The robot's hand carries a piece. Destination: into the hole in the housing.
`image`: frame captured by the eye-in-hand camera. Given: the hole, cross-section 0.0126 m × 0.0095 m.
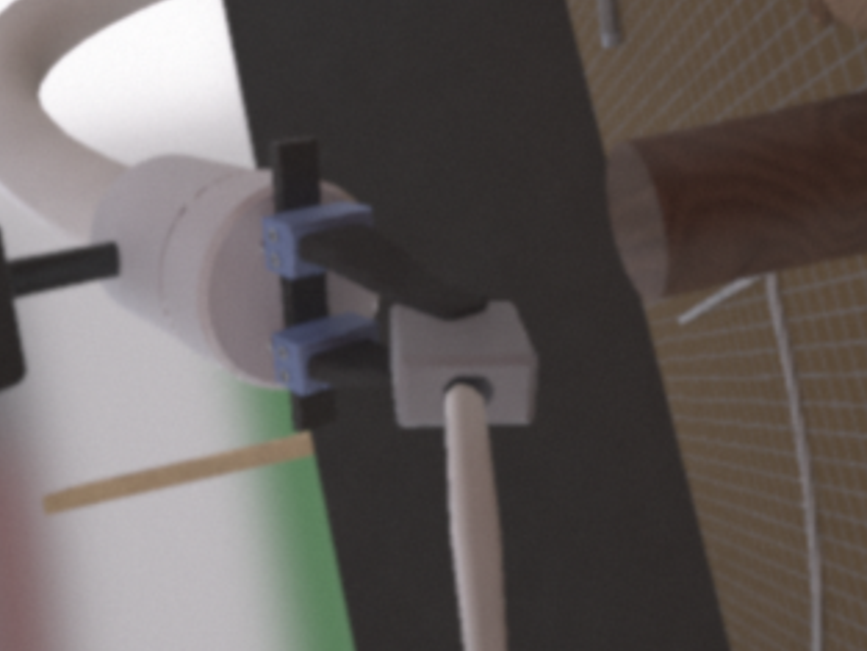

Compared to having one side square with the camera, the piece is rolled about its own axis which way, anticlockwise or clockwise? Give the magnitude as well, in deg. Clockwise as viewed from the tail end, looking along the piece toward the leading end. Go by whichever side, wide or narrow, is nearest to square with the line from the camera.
25 deg clockwise
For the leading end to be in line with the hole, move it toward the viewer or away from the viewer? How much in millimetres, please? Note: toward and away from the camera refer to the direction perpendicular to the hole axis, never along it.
9.7 mm away
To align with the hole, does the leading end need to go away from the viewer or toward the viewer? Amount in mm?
9.7 mm away
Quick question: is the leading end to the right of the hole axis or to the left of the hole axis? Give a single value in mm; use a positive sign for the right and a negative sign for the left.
-1.0
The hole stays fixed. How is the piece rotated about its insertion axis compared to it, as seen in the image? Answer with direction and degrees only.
clockwise 19 degrees
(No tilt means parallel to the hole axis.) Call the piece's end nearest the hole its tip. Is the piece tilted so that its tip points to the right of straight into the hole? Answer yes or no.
yes
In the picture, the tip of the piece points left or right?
right
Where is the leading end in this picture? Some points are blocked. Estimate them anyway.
(464, 392)
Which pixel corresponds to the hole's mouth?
(468, 392)
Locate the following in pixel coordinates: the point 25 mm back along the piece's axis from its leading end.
(469, 451)
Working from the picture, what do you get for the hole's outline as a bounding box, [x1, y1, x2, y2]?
[443, 375, 493, 410]
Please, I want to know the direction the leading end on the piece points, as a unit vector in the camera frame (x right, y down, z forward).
[0.01, -0.33, 0.94]
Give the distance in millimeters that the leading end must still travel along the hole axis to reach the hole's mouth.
17.8 mm
